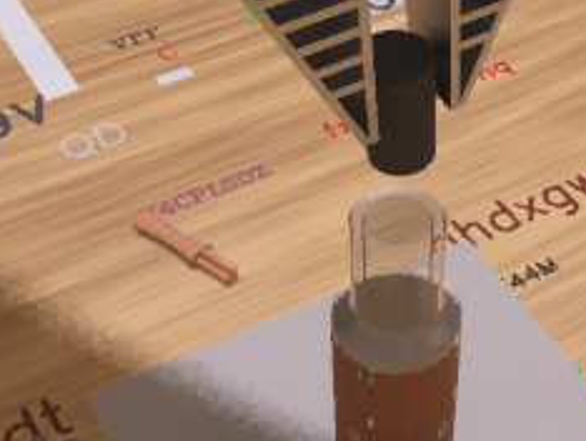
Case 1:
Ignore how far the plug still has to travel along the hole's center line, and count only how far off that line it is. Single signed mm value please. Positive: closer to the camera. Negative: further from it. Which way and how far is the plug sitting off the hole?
3.0
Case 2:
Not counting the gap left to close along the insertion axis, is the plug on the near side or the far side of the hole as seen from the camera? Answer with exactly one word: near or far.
near
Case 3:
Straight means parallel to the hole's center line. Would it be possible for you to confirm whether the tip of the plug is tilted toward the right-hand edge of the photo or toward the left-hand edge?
It is tilted toward the right-hand edge.
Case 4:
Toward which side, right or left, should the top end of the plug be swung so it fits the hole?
right
